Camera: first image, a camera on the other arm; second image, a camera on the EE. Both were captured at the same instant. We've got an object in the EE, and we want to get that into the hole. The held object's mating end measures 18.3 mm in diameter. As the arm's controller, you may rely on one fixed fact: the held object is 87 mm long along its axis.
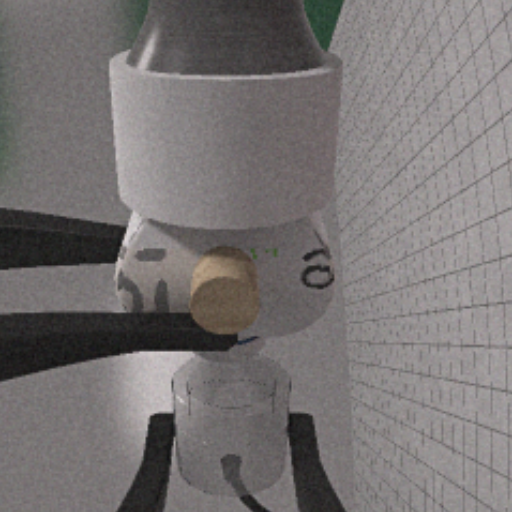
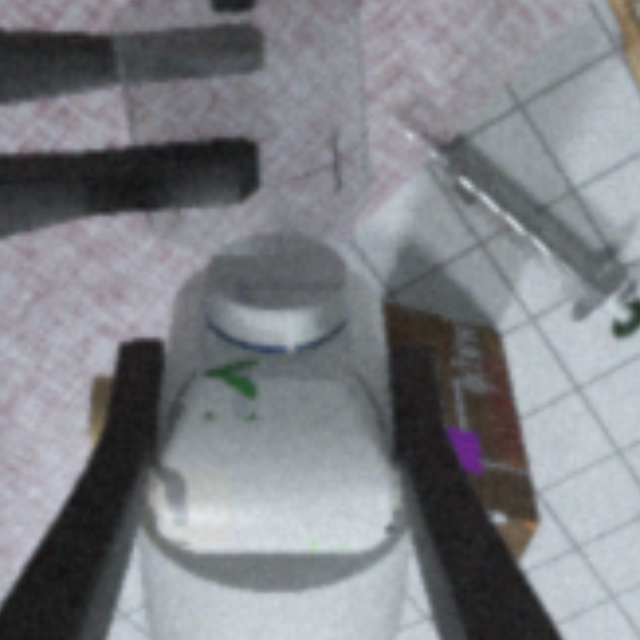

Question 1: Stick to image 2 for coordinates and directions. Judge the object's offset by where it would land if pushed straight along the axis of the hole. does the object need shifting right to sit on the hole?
no
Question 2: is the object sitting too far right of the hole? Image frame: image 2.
yes
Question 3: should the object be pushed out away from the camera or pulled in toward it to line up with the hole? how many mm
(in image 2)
pushed out away from the camera, 1 mm
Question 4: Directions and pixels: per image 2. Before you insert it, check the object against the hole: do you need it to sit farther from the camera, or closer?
Farther
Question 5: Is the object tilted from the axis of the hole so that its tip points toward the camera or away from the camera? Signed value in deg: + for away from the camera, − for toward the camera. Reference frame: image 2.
-1
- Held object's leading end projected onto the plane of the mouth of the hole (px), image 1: (226, 376)
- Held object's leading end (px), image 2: (277, 269)
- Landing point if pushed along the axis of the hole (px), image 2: (268, 199)
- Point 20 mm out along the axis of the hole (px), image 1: (231, 300)
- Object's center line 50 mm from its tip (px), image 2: (274, 551)
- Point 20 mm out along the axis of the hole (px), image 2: (273, 331)
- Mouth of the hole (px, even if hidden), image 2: (257, 195)
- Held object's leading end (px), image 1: (225, 338)
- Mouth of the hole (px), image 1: (231, 379)
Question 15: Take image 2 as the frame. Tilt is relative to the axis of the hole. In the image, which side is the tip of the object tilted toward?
Right
